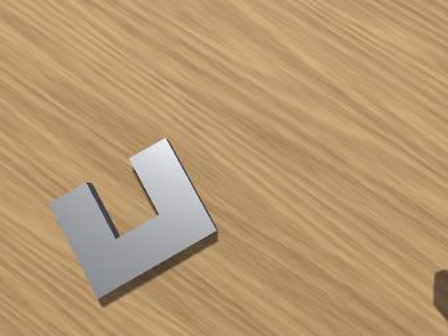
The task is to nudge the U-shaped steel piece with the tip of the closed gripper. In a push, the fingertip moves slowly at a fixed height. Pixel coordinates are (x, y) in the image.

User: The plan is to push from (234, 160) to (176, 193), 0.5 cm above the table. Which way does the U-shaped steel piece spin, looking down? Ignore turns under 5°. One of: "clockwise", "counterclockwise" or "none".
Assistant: none
